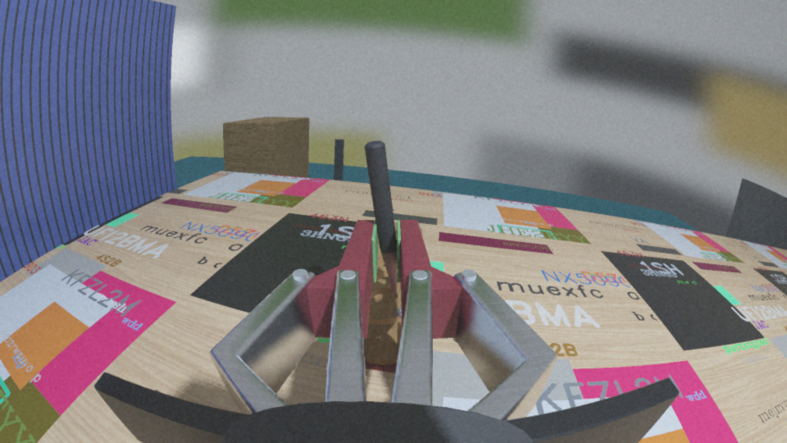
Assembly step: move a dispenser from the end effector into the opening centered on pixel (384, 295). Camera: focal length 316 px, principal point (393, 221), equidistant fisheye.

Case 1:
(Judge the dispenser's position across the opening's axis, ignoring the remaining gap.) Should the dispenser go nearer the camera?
No

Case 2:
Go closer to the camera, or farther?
Farther.

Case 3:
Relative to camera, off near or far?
Near

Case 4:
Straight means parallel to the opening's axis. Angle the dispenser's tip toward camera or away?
toward

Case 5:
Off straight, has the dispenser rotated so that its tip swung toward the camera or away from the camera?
Away from the camera

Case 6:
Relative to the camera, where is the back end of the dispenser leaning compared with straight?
Toward the camera

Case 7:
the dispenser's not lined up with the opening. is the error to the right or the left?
to the right

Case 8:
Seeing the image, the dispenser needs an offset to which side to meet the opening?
The left

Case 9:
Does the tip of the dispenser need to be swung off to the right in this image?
No.
